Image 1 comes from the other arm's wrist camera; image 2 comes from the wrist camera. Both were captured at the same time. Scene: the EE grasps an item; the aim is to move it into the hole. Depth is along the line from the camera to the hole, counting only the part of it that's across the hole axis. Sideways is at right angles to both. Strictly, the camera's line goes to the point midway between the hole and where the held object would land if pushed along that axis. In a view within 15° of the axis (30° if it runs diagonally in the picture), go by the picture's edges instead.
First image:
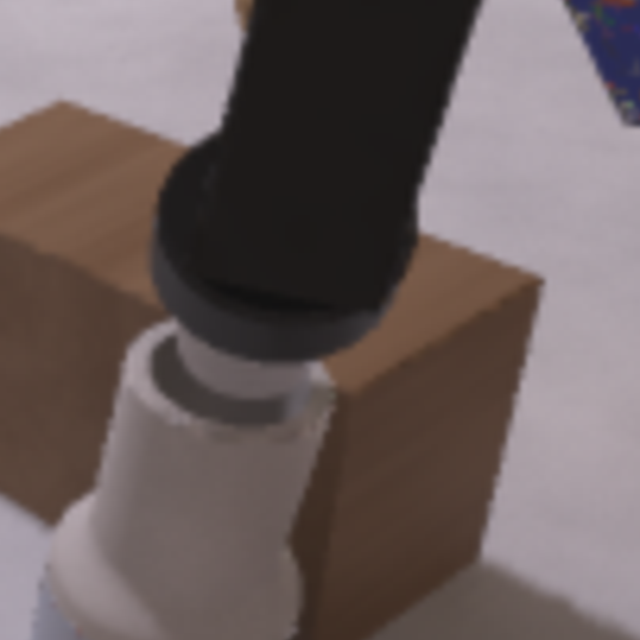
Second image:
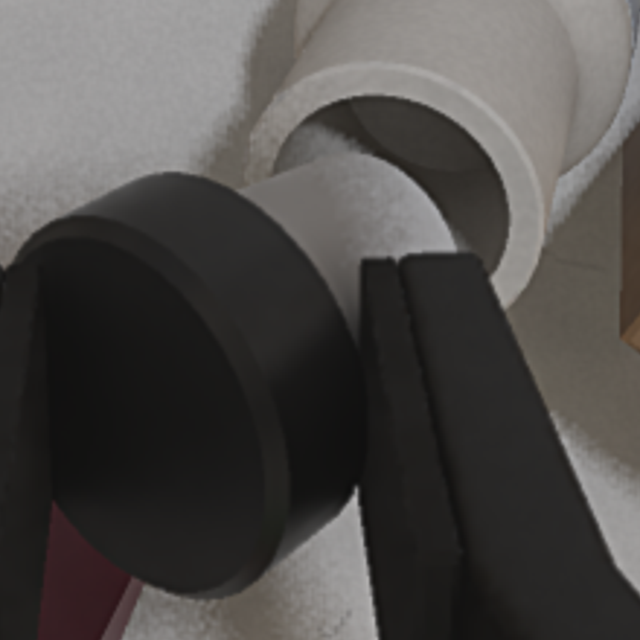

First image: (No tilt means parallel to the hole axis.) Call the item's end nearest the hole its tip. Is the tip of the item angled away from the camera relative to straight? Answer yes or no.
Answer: yes

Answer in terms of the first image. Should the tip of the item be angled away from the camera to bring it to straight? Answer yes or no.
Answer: no

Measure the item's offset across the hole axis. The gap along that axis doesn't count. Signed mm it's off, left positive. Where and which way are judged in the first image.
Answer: -0.9 mm

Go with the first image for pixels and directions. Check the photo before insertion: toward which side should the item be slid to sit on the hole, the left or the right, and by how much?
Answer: The left, 0.9 mm

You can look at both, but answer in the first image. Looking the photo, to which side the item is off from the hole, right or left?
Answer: Right
